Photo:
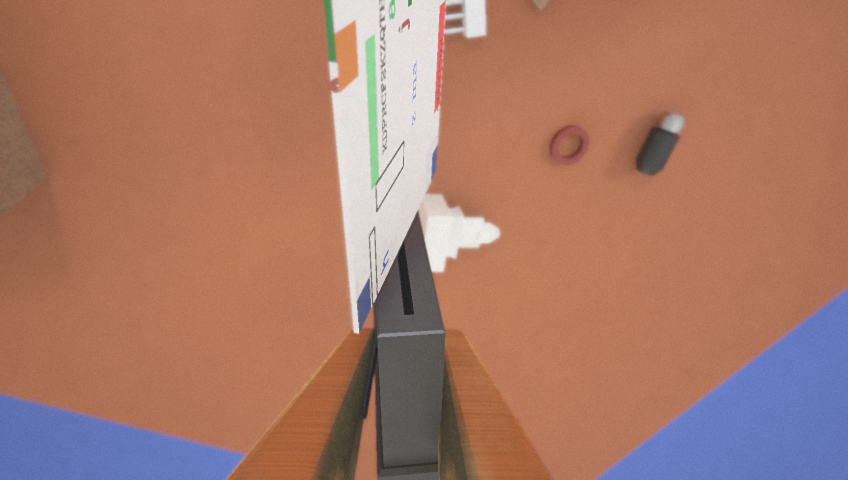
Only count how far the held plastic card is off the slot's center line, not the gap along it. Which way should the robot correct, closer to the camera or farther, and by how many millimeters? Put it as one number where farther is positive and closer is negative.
+7.7 mm
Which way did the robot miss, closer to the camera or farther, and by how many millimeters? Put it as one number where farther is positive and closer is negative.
-7.7 mm
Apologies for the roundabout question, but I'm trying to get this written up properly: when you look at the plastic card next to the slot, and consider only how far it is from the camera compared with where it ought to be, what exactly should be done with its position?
Move it farther from the camera
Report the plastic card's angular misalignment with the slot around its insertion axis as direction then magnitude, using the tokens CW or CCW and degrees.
CW 21
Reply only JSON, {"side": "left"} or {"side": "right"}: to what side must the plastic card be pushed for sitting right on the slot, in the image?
{"side": "left"}
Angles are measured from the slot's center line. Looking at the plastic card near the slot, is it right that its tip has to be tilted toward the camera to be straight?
Yes
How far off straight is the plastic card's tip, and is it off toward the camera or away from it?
8°, away from the camera
